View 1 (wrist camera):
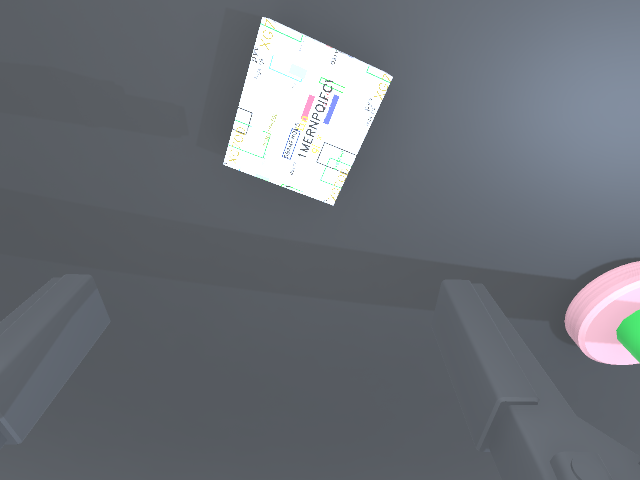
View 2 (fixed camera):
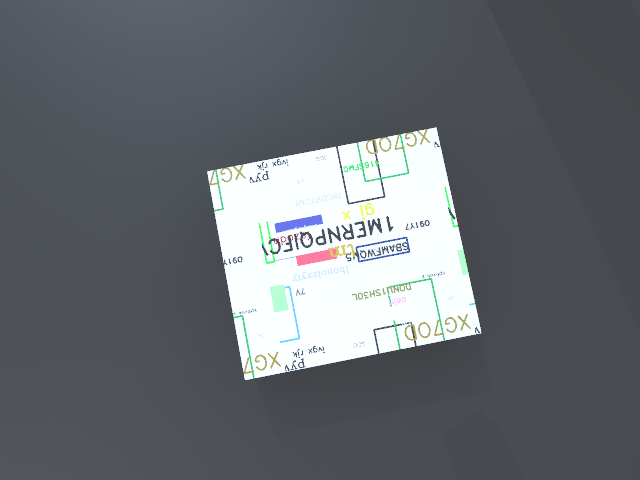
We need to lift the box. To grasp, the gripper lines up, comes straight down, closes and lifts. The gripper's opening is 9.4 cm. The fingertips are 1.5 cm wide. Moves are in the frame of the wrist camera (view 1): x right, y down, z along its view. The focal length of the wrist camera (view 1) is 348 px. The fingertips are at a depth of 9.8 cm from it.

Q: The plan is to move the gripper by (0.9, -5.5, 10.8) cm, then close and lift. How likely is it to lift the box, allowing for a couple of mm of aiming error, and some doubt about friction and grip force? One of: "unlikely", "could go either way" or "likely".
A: unlikely

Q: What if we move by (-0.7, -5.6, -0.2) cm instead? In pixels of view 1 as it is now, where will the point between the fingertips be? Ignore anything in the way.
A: (242, 101)

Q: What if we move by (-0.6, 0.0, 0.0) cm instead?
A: (248, 301)
